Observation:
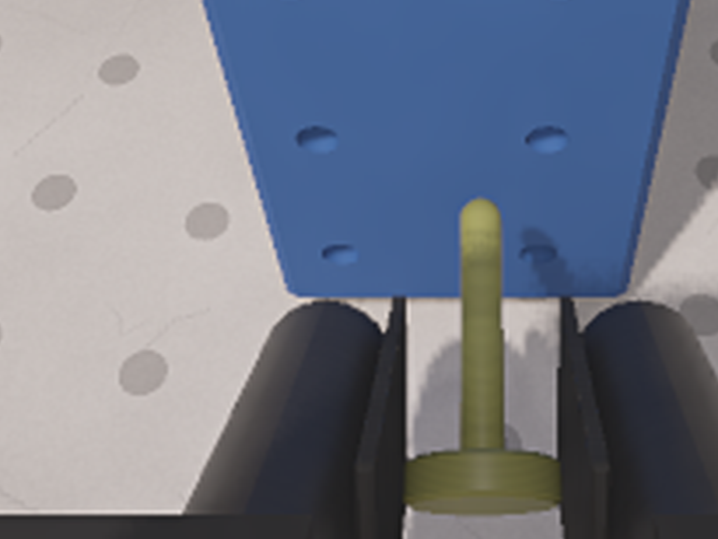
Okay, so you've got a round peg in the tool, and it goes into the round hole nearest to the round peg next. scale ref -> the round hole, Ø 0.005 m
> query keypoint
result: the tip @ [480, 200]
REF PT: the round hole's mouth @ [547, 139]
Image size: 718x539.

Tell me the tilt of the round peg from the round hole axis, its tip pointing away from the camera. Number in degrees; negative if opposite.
-11
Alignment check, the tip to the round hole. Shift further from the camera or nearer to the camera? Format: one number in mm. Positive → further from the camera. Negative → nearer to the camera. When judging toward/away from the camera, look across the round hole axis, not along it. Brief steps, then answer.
Tip at [480, 200], round hole at [547, 139]
Gap along the axis ≈ 8.4 mm
Pushed straight in, it lands at [480, 136]
Its miss has a component of 4.8 px nearer to the camera
Scale that way ≈ 5.22 px/mm
Offset = 4.8 / 5.22 = 0.9 mm
Answer: 0.9
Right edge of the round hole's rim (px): [569, 139]
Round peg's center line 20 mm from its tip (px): [482, 388]
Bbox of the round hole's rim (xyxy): [525, 126, 569, 152]
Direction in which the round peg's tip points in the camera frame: [-0.01, -0.89, 0.45]
